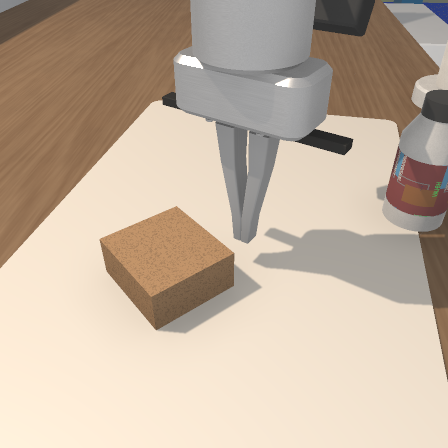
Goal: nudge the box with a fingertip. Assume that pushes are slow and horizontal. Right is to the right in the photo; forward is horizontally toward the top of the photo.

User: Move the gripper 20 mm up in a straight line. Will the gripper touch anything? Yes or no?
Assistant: No
